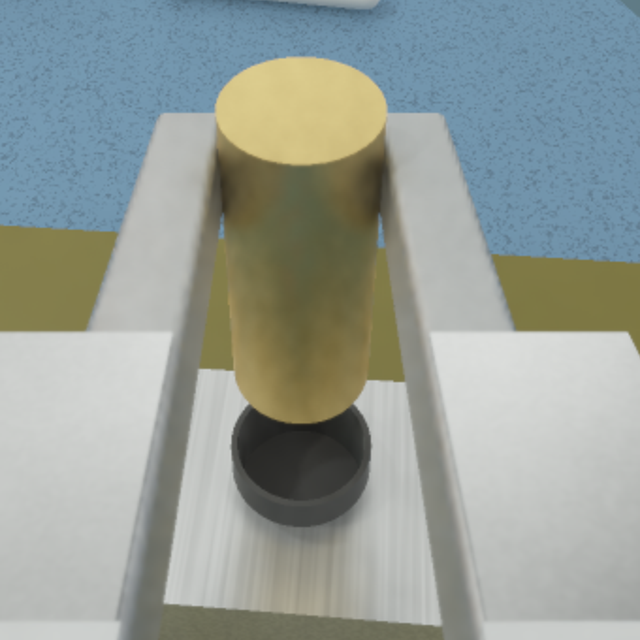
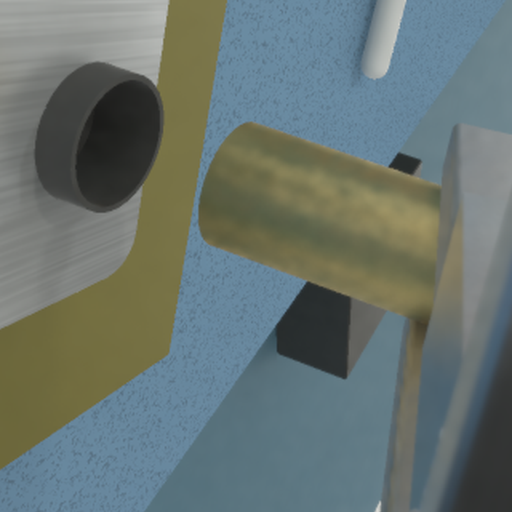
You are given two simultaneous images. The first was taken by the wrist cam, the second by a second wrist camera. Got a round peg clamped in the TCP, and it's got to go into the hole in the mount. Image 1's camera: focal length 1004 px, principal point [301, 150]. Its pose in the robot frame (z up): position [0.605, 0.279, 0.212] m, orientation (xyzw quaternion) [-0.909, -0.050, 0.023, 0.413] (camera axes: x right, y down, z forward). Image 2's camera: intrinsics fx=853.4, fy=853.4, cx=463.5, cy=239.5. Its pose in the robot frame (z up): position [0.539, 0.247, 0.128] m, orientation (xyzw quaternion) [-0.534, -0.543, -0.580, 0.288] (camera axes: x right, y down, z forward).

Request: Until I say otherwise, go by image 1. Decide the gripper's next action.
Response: It's lined up and straight, so push it straight in.
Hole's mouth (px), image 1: [301, 441]
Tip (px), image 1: [301, 365]
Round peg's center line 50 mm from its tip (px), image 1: [301, 171]
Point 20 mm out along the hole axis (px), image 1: [301, 383]
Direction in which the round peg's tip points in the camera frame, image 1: [0.00, 0.75, 0.66]
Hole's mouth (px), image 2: [120, 144]
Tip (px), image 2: [234, 184]
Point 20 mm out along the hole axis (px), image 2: [208, 175]
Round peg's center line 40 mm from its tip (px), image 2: [423, 251]
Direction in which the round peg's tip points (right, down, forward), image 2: [-0.93, -0.32, 0.16]
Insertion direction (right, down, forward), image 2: [-0.93, -0.32, 0.16]
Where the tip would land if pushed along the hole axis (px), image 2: [120, 144]
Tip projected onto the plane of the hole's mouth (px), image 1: [301, 441]
